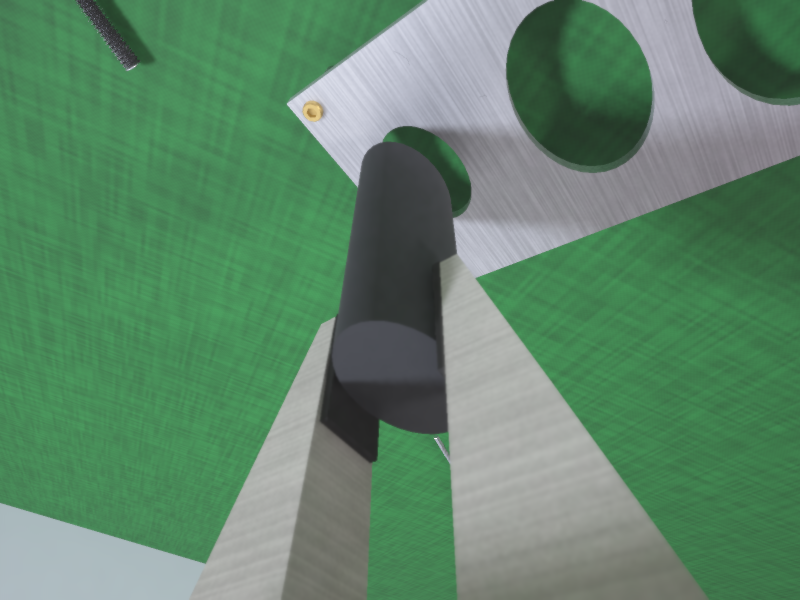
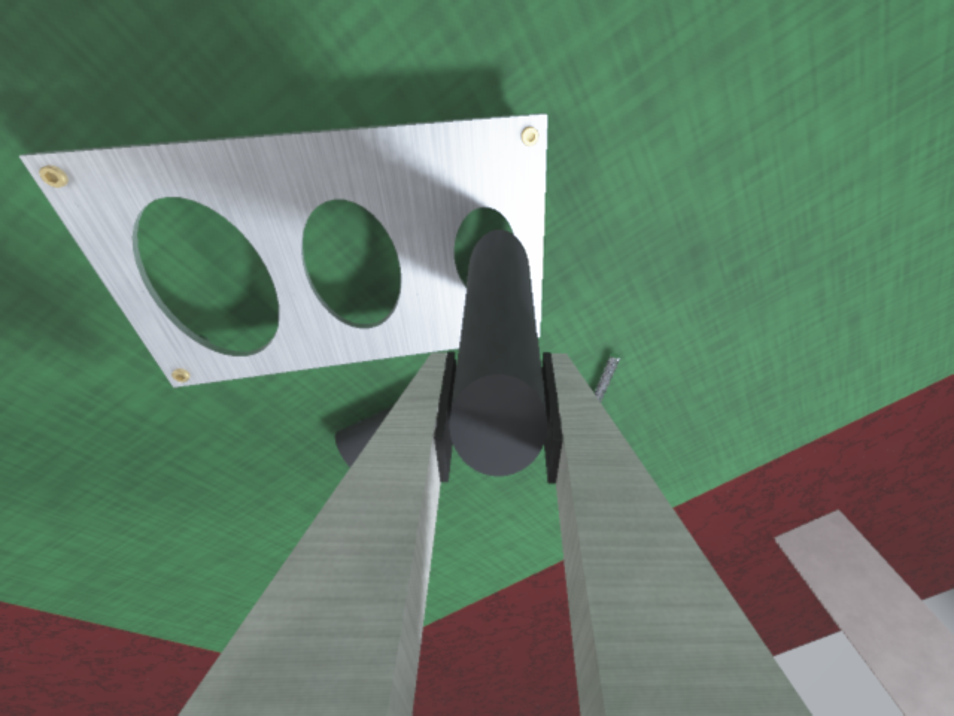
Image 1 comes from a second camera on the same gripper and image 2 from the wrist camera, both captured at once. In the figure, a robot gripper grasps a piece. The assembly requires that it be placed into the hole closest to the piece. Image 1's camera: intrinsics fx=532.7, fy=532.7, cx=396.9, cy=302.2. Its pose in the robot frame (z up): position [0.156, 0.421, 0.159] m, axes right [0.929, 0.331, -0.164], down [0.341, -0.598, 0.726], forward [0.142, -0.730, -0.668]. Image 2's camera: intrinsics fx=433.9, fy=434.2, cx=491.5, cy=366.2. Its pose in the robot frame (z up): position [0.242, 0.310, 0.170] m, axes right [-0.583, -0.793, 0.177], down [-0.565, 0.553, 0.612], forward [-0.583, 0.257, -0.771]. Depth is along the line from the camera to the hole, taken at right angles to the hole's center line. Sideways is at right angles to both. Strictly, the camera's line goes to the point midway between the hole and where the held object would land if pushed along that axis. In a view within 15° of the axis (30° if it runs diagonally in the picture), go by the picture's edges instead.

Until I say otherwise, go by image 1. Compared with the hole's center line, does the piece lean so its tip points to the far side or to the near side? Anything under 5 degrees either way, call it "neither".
far side
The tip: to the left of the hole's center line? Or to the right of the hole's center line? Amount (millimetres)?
4 mm left
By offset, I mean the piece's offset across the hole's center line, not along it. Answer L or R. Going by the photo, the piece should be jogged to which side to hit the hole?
R
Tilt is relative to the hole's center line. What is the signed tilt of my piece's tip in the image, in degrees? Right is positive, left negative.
-7°
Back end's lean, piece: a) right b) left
a
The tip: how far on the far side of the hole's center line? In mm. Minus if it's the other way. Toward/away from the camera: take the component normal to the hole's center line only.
0
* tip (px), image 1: [407, 192]
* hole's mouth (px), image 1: [426, 175]
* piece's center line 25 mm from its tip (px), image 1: [406, 241]
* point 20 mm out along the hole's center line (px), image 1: [417, 217]
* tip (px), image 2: [499, 276]
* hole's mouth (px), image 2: [485, 255]
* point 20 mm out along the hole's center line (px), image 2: [496, 280]
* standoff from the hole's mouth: 11 mm
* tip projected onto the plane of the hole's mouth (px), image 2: [494, 262]
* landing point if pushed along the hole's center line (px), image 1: [412, 171]
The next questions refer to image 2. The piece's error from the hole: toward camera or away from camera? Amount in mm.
Away from camera, 4 mm.
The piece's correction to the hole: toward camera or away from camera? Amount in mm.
Toward camera, 4 mm.
